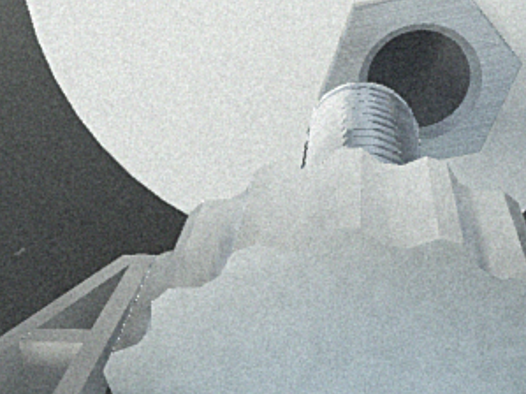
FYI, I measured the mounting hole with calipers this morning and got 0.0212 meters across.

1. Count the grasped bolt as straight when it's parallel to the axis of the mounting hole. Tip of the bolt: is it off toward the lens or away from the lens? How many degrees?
Away from the lens, 6.2°
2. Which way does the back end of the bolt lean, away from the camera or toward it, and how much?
Toward the camera, 6.2 degrees.
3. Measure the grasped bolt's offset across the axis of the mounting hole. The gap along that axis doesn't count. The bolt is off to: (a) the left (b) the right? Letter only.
a
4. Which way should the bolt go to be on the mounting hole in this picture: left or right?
right
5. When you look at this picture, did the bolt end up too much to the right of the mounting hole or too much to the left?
left
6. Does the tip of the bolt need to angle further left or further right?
Further left
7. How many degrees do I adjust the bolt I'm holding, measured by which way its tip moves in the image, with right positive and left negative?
-4.2°
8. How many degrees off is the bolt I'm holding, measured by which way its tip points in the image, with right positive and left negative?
4.2°
